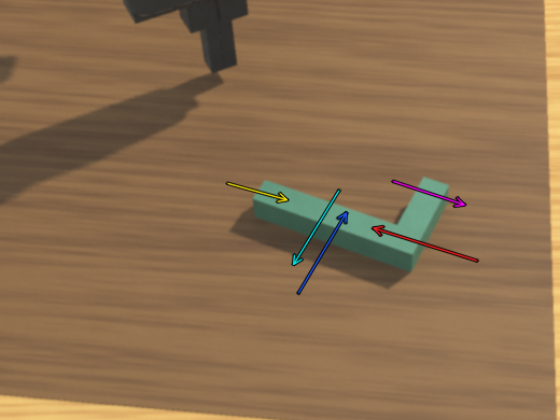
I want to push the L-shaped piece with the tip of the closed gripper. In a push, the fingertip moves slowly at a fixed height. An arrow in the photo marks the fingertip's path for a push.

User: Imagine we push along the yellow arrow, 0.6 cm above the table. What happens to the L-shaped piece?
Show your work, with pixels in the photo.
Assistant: The push goes from (227, 183) to (286, 199).
In the photo, it goes mostly right.
The center of mass is at (361, 221).
The push's line passes through the center of mass.
Pushing right, through the center of mass, slides it with almost no turn.
Answer: It slides along with almost no turn.
